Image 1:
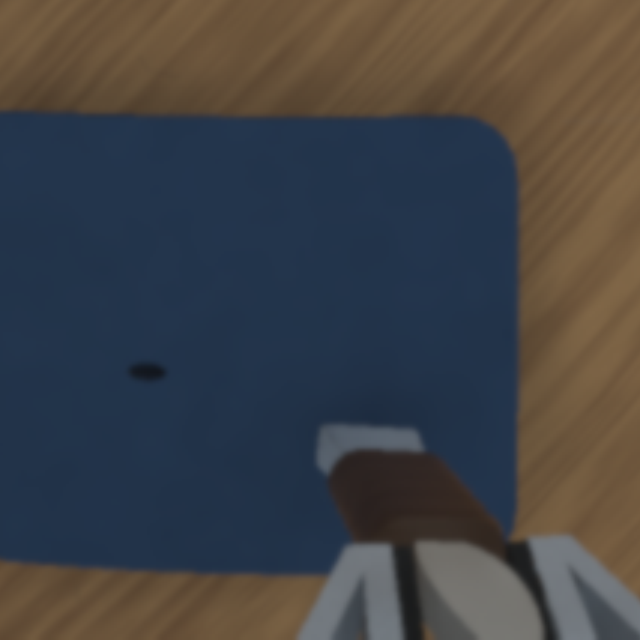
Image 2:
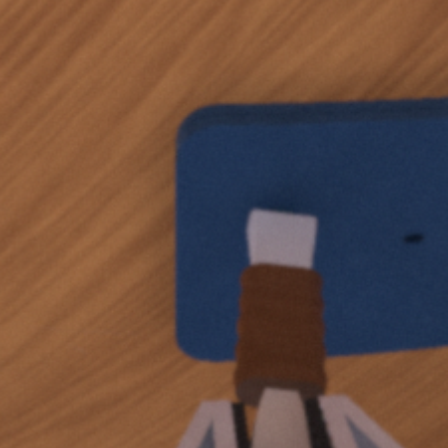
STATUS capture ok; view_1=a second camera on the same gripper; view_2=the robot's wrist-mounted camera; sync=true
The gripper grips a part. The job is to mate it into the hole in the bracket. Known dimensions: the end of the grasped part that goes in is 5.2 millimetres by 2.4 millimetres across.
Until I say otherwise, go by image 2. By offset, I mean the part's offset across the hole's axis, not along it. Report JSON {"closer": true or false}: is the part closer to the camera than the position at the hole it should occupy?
{"closer": true}
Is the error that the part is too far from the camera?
No
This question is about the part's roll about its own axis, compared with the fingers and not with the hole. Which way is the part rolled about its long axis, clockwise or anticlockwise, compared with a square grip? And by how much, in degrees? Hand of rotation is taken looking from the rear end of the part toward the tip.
6° clockwise
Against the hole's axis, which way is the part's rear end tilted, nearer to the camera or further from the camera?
nearer
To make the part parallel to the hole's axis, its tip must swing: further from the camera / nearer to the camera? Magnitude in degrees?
2° nearer
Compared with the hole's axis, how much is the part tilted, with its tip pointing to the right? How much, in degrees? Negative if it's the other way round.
6
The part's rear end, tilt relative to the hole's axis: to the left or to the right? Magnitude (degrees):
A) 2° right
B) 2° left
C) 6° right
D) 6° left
D
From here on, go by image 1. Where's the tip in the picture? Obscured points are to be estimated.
(362, 440)
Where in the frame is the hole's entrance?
(146, 372)
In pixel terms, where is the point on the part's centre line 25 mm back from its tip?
(393, 487)
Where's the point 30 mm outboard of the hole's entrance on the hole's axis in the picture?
(116, 418)
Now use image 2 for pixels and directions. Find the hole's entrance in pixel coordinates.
(413, 238)
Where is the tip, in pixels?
(281, 211)
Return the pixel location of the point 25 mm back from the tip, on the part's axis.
(281, 290)
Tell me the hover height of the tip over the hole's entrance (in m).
0.000
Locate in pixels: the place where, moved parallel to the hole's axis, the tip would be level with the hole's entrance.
(281, 210)
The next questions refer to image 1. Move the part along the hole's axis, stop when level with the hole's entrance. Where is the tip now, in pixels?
(361, 439)
